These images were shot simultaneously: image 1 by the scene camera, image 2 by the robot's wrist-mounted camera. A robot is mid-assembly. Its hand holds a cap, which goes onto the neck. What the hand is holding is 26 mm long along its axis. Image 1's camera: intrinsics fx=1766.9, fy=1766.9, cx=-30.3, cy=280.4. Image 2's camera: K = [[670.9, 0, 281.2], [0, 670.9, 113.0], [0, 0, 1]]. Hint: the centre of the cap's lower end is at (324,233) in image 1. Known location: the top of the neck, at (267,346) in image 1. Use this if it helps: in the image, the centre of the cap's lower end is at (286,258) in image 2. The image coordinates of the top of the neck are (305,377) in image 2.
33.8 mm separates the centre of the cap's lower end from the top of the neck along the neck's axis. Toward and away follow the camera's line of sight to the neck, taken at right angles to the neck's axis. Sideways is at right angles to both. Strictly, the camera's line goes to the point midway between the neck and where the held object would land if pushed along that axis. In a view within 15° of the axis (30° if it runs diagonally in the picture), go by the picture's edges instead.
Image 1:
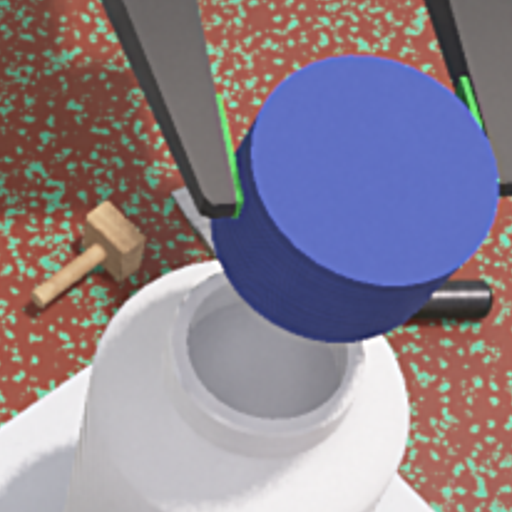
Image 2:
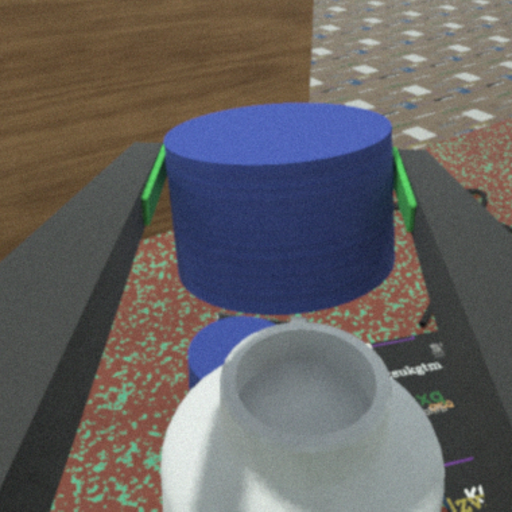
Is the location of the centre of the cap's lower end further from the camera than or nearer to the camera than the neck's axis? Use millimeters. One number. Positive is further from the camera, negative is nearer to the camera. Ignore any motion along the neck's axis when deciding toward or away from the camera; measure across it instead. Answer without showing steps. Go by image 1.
6.1
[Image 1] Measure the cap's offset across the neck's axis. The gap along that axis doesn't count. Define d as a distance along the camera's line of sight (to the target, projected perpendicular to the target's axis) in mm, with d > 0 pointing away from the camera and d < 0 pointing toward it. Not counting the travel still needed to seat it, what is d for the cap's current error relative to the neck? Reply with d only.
6.1
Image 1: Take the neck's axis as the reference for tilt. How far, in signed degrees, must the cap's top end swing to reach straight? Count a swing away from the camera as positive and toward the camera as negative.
+5°
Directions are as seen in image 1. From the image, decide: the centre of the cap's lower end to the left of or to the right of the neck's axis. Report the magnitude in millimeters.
2.6 mm right
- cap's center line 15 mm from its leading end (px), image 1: (352,197)
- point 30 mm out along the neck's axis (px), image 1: (296,266)
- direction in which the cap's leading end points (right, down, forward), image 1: [-0.13, 0.38, 0.91]
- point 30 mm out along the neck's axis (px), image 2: (311,263)
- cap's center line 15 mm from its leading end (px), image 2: (281,186)
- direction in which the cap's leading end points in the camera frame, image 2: [0.06, 0.97, 0.24]
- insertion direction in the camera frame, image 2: [-0.02, 0.92, 0.38]
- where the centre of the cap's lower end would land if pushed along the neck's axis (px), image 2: (282,391)
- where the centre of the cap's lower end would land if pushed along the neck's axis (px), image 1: (289,326)
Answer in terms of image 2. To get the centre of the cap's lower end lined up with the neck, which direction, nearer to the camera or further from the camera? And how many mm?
4.3 mm further
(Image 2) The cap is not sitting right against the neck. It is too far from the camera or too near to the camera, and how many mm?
Too near to the camera, by 4.3 mm.
